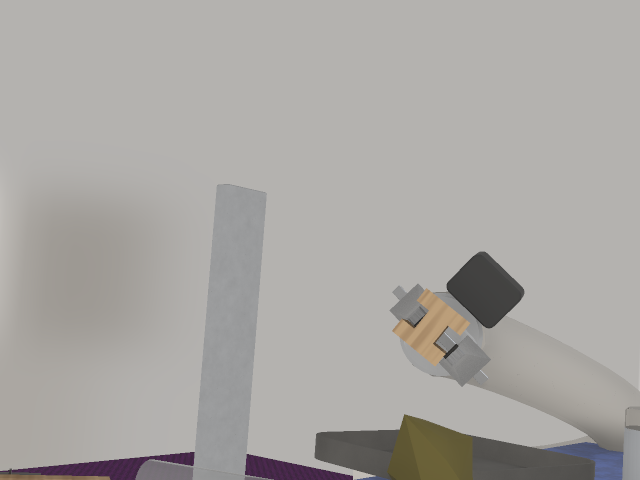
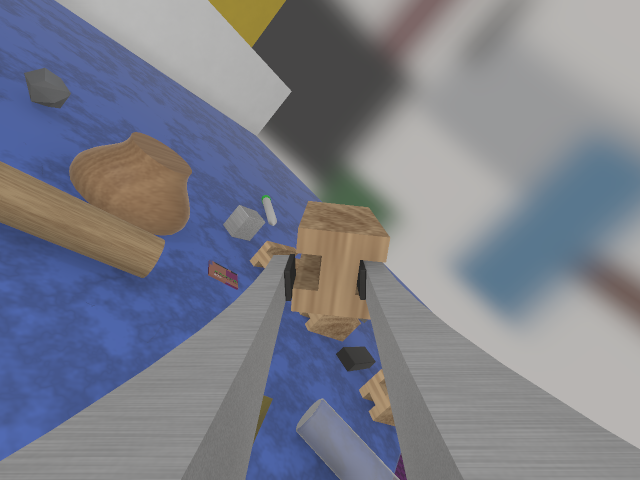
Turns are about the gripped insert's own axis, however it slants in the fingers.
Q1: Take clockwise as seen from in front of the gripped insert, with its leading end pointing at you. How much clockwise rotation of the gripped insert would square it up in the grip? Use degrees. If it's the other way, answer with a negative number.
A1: 7

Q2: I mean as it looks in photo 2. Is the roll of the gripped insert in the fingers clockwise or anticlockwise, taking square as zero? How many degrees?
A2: Clockwise, 7°

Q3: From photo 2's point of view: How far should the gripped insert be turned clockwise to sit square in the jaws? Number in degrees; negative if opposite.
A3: -7
